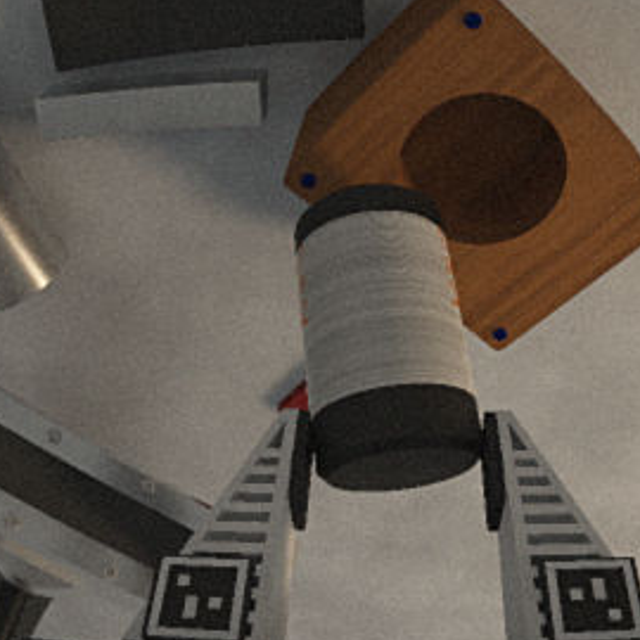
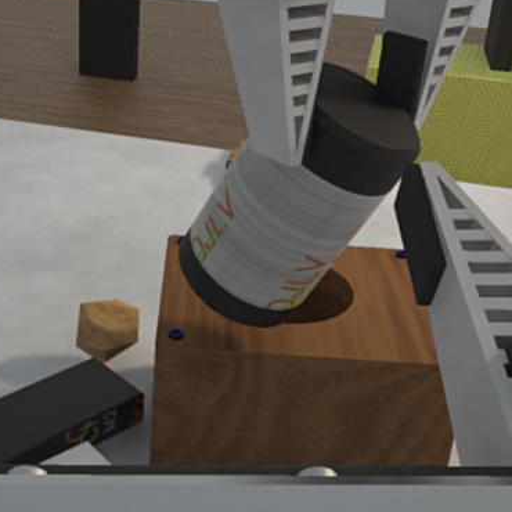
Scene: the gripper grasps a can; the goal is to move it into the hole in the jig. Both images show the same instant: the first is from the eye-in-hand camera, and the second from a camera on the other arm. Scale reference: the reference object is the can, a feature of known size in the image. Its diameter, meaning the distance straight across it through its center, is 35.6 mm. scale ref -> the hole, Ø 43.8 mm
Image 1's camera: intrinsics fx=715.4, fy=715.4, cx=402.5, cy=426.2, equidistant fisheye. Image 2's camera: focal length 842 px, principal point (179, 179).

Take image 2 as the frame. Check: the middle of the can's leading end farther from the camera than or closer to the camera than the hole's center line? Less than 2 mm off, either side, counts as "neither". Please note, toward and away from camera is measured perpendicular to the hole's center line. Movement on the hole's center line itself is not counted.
Closer
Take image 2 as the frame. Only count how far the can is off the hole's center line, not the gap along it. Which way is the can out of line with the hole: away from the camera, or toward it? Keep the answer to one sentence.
It is out of line toward the camera.
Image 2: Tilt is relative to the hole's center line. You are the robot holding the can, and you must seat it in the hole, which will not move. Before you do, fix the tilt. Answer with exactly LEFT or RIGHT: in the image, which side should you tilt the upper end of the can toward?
LEFT
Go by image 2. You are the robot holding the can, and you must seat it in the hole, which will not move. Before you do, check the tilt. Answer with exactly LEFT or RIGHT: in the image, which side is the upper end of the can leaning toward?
RIGHT
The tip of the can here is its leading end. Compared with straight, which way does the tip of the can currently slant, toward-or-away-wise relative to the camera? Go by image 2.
Away from the camera
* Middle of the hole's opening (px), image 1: (483, 172)
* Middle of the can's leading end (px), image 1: (367, 223)
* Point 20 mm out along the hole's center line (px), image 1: (491, 208)
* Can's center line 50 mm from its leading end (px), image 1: (394, 416)
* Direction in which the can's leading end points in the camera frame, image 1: [-0.14, -0.94, 0.32]
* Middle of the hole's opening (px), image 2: (281, 285)
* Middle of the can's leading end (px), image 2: (234, 279)
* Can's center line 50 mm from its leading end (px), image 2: (331, 143)
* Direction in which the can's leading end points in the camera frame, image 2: [-0.43, 0.72, 0.55]
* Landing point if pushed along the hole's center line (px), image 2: (230, 326)
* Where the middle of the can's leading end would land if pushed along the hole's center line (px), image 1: (369, 196)
